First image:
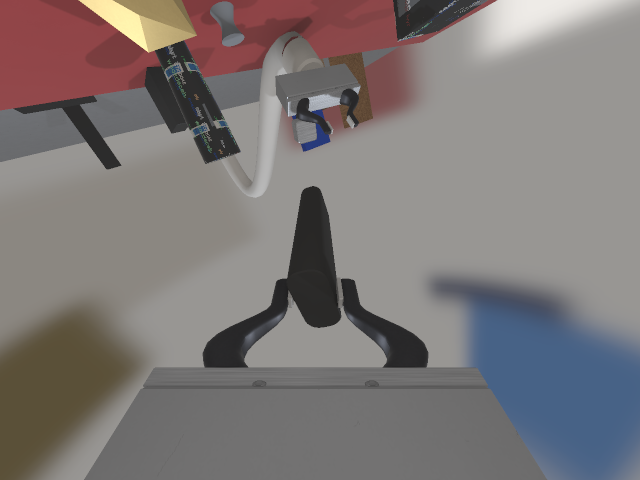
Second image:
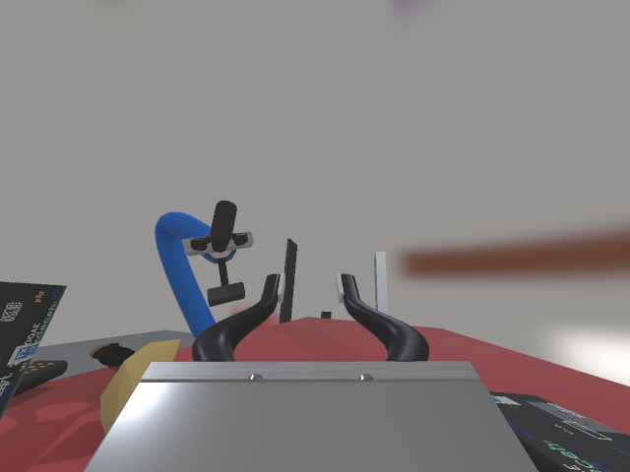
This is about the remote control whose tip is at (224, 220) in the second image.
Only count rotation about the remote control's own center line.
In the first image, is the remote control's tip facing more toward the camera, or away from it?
away
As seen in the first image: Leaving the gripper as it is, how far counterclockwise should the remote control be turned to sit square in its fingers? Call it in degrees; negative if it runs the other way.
-18
